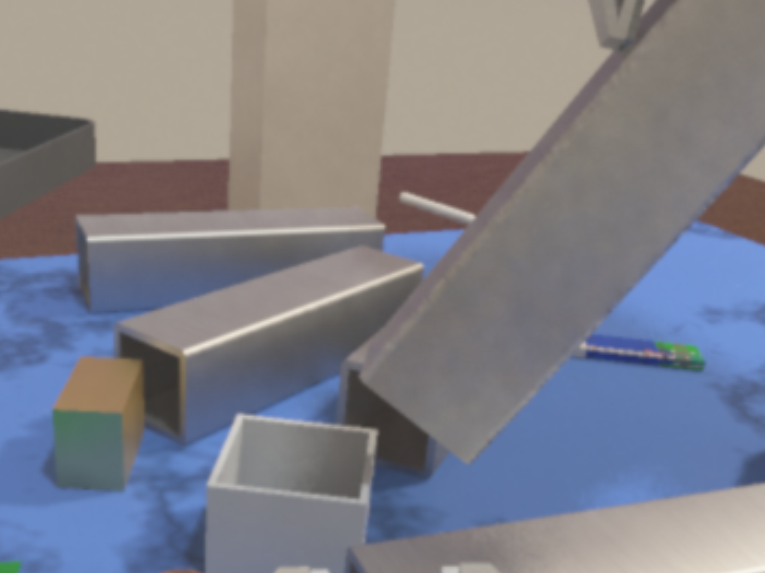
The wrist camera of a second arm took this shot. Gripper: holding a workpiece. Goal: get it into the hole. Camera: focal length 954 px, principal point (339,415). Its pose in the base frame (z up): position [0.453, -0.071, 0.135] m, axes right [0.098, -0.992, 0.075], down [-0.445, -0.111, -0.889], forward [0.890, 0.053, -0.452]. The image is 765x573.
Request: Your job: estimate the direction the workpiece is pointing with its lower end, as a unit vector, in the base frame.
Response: [-0.10, 0.54, -0.83]

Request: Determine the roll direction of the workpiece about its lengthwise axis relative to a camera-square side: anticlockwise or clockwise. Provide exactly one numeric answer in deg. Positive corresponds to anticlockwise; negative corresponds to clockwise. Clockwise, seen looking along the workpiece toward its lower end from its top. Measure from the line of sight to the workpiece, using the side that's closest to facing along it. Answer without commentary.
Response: 10

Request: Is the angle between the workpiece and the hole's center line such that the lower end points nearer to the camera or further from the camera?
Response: nearer

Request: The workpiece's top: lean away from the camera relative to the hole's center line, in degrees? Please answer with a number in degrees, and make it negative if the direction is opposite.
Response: 5

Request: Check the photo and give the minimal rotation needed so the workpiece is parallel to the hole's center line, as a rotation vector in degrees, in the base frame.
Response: [-33, -6, 0]

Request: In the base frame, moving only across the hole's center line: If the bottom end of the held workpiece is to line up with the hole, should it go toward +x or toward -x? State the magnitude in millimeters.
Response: +x, 2 mm

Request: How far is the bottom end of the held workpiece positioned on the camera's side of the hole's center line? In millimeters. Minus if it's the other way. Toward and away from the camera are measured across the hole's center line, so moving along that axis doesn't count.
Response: 3

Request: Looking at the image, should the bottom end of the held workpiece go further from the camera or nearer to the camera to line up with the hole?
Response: further

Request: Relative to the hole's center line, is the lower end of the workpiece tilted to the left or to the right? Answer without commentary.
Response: left

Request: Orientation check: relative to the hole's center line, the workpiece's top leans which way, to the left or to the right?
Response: right
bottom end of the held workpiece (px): (417,401)
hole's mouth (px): (297,456)
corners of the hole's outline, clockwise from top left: (242,417), (369,432), (359,499), (215,482)
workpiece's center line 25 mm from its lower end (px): (492,315)
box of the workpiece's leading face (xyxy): [358, 342, 471, 467]
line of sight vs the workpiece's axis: 75 deg
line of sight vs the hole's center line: 61 deg
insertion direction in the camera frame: [-0.07, 0.89, 0.45]

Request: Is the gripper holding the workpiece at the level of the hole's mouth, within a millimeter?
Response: no
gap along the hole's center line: 18 mm
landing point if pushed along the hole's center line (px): (408,472)
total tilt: 33 deg
